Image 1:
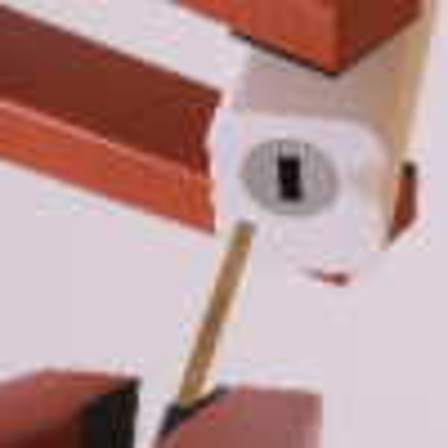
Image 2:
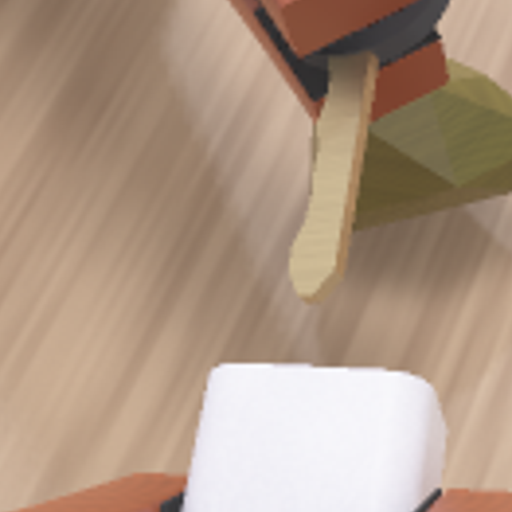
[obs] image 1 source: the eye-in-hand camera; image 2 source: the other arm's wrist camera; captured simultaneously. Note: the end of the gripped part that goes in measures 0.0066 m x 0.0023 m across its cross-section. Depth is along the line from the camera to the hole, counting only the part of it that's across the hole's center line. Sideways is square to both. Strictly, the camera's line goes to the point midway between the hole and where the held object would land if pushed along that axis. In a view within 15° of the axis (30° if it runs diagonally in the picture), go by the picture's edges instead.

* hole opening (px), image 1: (289, 178)
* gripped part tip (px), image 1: (245, 227)
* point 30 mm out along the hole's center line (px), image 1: (237, 344)
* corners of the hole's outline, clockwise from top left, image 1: (277, 154), (300, 156), (301, 202), (279, 200)
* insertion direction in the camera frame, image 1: [0.06, -0.60, 0.79]
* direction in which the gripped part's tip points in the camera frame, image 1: [0.06, -0.60, 0.79]
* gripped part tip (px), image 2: (309, 299)
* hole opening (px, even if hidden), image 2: (308, 399)
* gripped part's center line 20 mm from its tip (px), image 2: (335, 153)
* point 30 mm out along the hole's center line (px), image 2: (345, 176)
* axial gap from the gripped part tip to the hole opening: 11.3 mm
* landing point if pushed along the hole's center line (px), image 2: (294, 388)
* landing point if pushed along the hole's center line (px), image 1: (264, 171)

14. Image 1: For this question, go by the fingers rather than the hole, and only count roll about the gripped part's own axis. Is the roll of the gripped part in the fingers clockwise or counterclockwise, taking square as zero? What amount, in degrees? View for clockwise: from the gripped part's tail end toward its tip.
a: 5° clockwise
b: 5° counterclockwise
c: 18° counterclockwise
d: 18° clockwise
d

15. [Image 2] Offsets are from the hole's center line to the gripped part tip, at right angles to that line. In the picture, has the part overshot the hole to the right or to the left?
It has overshot to the left.

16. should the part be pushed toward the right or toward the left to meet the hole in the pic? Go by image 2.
toward the right
